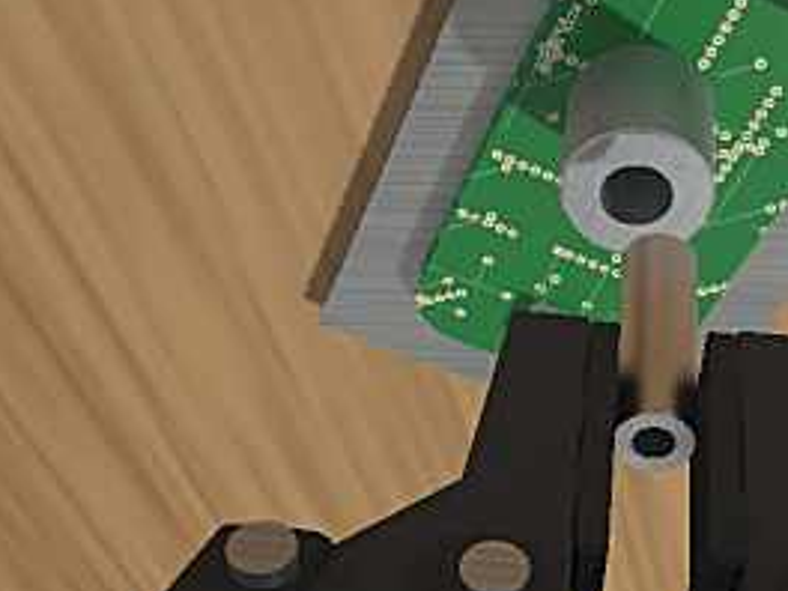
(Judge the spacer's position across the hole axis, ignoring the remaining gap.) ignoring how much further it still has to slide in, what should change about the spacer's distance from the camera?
make it farther
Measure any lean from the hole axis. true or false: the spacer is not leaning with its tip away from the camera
false
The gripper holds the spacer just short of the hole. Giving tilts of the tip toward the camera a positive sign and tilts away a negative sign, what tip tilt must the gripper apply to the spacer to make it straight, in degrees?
+2°
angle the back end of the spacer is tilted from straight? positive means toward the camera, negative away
+2°
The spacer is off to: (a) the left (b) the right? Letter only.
b
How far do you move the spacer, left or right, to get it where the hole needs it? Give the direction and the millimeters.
2 mm left
